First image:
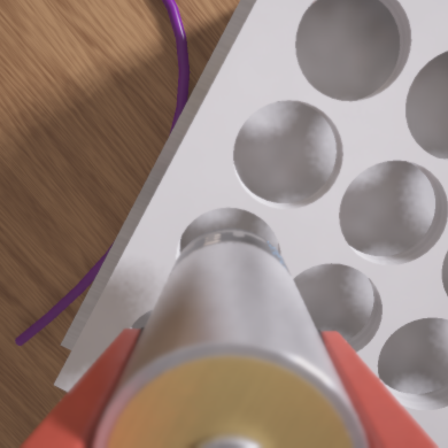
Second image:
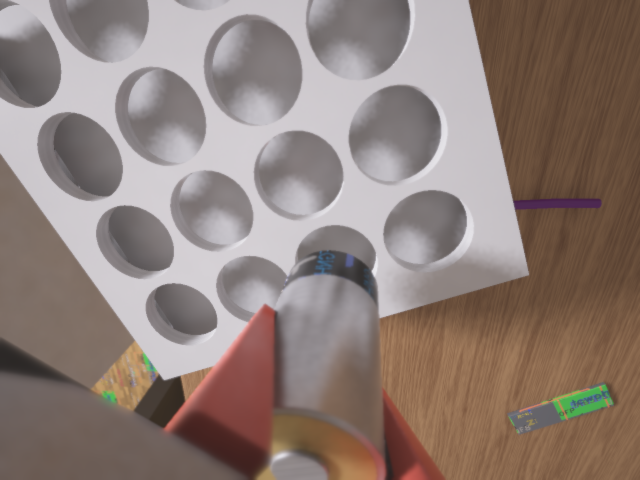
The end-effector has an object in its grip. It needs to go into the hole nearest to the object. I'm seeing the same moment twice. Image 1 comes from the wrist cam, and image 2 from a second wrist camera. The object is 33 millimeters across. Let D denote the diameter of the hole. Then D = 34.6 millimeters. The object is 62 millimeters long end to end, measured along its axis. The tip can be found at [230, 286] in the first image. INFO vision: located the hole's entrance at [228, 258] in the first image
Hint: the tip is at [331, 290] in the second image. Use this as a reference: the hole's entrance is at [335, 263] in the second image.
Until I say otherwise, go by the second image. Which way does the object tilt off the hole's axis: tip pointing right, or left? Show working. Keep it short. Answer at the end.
Tip at [331, 290]
50 mm back along its center line: [309, 416]
If it were straight, that would be at [319, 406]
The difference has a component of 9.8 px left
At about 4.48 px/mm, that's 9.8 / 4.48 = 2.2 mm
Its tail end leans asin(2.2 / 50) = 3° that way, so its tip points right
So: Right
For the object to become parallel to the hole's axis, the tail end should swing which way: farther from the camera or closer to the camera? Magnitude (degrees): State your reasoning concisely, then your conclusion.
If it were straight, the object would be seen about 31° from end-on
It's seen about 35° from end-on
Its tail end leans 35 - 31 = 4° farther from the camera, so its tip points closer to the camera
So: Closer, 4°
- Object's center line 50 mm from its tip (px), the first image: [229, 413]
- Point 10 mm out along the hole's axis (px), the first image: [228, 270]
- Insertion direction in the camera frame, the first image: [0.03, -0.15, 0.99]
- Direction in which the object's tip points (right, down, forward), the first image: [0.03, -0.07, 1.00]
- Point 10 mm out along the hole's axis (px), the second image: [334, 275]
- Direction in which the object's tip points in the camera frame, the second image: [0.13, -0.43, 0.89]
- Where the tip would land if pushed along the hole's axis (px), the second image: [334, 263]
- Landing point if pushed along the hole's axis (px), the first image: [229, 257]
